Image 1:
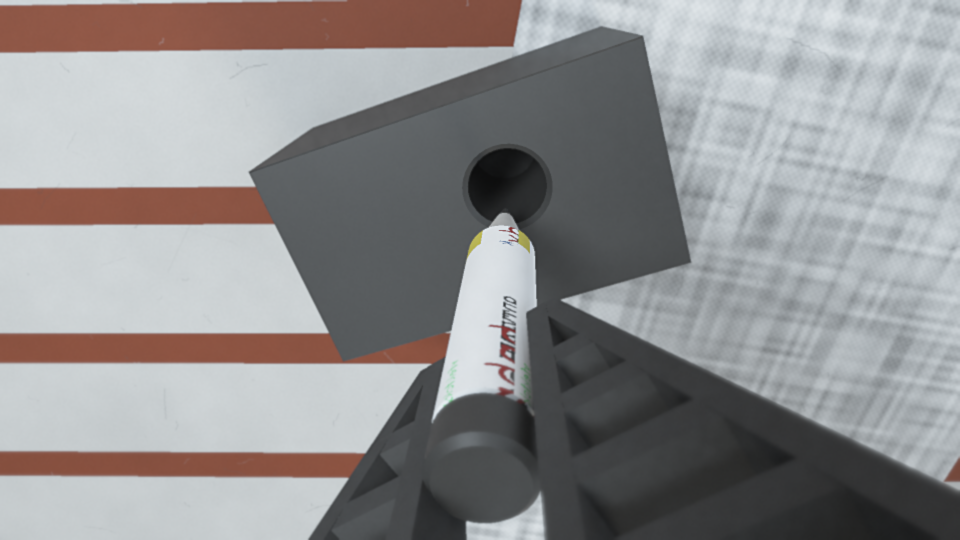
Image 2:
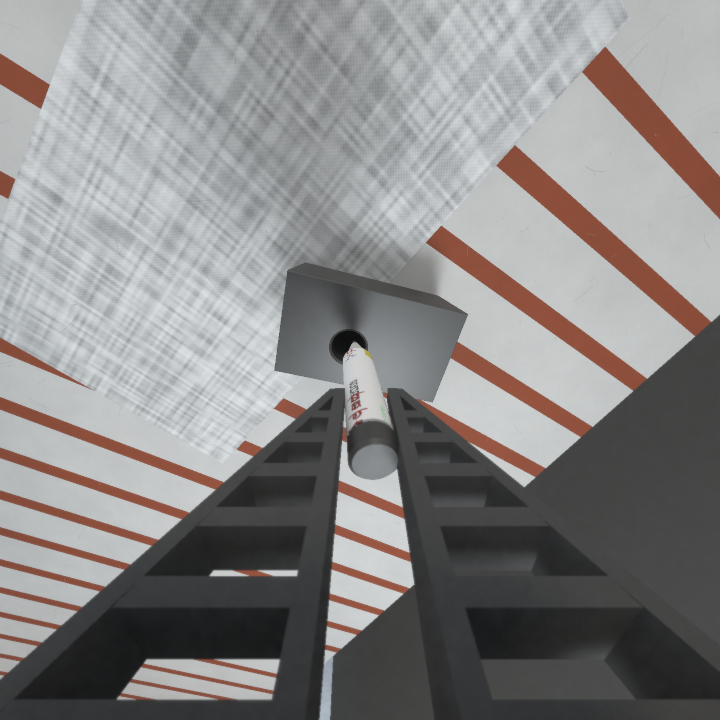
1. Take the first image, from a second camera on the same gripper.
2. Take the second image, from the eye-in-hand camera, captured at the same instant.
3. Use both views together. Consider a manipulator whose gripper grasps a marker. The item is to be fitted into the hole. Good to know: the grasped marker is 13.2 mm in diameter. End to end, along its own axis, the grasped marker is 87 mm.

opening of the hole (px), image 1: [507, 188]
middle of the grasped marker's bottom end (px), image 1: [505, 211]
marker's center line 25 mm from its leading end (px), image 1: [501, 253]
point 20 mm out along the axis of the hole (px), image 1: [509, 216]
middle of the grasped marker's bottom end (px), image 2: [354, 341]
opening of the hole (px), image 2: [348, 347]
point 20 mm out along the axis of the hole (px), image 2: [348, 362]
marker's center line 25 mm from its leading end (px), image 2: [357, 360]
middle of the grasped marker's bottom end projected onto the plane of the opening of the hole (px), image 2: [354, 340]
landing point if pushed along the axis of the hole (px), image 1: [505, 209]
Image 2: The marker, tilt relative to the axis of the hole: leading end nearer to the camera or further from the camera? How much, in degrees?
0.1 deg nearer
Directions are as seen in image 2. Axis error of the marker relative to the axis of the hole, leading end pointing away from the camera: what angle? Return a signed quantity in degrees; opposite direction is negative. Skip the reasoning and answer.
-0.1
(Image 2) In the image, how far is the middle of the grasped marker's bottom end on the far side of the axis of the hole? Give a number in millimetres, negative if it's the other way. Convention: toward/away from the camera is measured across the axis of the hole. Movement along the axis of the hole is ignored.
-4.1
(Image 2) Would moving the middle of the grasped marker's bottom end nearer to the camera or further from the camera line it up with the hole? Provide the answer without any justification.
further
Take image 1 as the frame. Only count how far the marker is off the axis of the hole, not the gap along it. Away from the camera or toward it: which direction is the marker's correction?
Toward the camera.
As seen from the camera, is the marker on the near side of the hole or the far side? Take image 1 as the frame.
far
